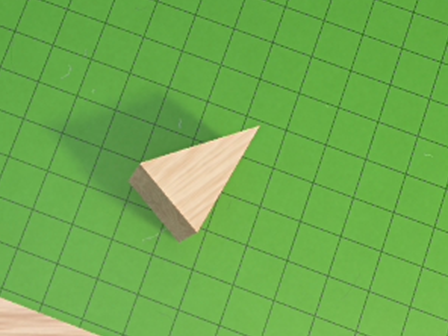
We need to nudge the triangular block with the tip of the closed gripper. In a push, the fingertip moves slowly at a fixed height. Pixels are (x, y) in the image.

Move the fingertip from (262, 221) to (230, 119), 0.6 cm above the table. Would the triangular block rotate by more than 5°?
Yes
